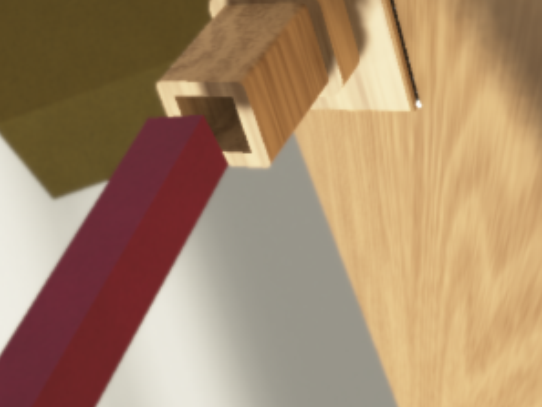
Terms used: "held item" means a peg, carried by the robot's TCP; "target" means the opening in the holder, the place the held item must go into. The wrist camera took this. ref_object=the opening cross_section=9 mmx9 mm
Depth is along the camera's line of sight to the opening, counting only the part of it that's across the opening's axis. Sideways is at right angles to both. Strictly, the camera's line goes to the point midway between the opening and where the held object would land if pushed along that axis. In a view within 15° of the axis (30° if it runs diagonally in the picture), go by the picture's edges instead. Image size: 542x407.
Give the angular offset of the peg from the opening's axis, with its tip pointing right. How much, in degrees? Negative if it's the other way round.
-6

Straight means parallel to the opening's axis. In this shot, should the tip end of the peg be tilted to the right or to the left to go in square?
It should be tilted to the right.

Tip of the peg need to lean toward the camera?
No

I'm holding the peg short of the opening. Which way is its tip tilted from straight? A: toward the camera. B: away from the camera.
A

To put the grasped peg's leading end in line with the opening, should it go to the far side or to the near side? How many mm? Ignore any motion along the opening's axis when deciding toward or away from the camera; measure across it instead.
far side, 3 mm

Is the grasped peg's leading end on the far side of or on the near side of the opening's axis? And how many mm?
near side, 3 mm
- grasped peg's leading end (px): (188, 140)
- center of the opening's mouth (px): (212, 124)
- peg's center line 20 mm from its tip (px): (120, 257)
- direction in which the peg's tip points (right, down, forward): [0.45, -0.67, 0.59]

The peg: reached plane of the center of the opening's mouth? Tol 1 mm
no
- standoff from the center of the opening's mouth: 7 mm
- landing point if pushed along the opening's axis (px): (215, 107)
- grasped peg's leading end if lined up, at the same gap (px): (186, 158)
